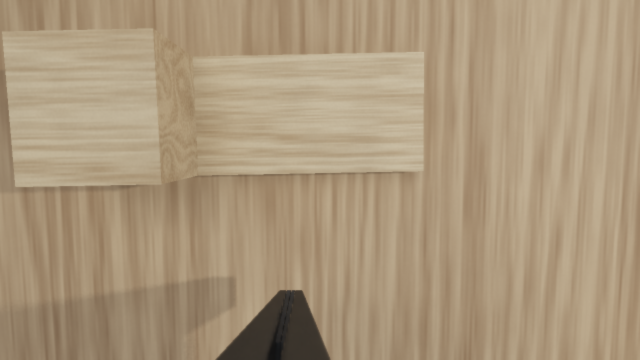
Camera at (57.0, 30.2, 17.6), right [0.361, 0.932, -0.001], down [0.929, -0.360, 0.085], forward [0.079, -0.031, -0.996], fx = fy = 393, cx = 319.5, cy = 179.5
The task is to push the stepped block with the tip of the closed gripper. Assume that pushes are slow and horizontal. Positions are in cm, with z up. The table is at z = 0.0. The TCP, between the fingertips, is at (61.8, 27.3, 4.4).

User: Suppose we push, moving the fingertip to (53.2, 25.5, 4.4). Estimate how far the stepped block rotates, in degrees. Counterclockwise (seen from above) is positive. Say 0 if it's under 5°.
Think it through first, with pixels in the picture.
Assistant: The push goes from (291, 307) to (145, 92).
In the picture, it goes mostly up.
The center of mass is at (184, 115). Projected to the push's height, it's at (158, 109).
The push's line passes through the center of mass.
Pushing up, through the center of mass, slides it with almost no turn.
Answer: 0
